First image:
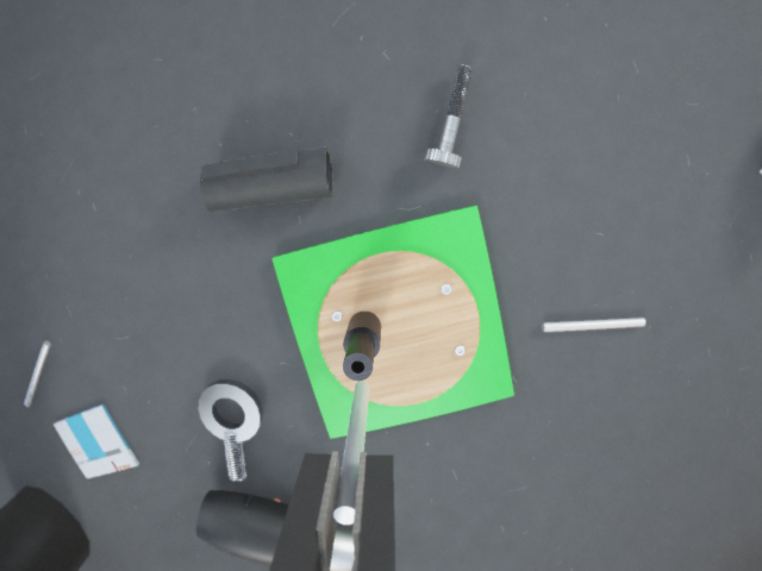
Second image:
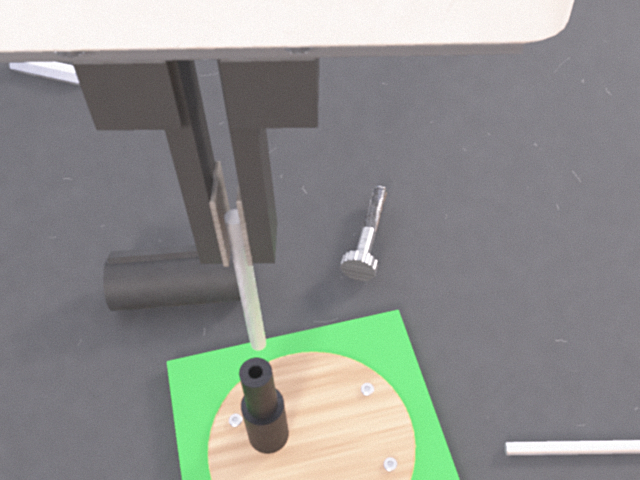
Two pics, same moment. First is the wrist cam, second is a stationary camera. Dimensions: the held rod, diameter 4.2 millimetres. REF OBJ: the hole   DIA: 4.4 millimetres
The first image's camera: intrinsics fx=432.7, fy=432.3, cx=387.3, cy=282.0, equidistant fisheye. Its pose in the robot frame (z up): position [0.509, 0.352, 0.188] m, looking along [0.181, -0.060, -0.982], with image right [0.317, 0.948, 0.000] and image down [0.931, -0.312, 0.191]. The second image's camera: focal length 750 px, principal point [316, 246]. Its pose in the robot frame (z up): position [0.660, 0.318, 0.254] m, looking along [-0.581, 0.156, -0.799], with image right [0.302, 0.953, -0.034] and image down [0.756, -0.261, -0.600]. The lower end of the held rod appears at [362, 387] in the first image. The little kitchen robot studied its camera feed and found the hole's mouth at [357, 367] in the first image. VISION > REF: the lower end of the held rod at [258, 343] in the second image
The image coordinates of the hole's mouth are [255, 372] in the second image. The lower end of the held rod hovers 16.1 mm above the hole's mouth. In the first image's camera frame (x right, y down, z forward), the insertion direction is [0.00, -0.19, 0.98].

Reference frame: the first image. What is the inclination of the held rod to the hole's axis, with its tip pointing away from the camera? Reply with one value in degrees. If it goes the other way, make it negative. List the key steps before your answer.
Tip at [362, 387]
50 mm back along its center line: [347, 498]
If it were straight, that would be at [347, 498]
The difference has a component of 0.0 px towards the camera
At about 4.01 px/mm, that's 0.0 / 4.01 = 0.0 mm
Its back end leans asin(0.0 / 50) = 0° that way
So: 0
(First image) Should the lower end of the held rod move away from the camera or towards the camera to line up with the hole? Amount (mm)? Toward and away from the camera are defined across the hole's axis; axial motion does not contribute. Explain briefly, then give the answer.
The first image: tip at [362, 387], hole at [357, 367]
The second image: tip at [258, 343], hole at [255, 372]
Let g be the gap along the axis, d the offset away from the first image's camera, and s the offset to the right in the first image
s ≈ 2.3 mm
In the first image it looks 5.5 mm out along the axis: 0.38 g + 0.92 d - 0.02 s = 5.5
In the second image it looks 7.3 mm out along the axis: 0.47 g - 0.81 d - 0.35 s = 7.3
Solving: g = 16.1 mm, d = -0.6 mm
So: away, 0.6 mm
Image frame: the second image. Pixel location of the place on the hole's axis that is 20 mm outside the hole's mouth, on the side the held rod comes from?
[248, 337]
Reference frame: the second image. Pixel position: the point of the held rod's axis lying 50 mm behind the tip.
[236, 230]
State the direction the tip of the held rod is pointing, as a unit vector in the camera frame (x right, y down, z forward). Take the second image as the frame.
[0.03, 0.60, 0.80]
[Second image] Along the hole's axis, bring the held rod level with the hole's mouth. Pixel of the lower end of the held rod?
[263, 371]
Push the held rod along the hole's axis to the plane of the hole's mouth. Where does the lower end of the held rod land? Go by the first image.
[365, 366]
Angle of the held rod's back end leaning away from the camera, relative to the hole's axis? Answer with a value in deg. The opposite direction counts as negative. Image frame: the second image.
0
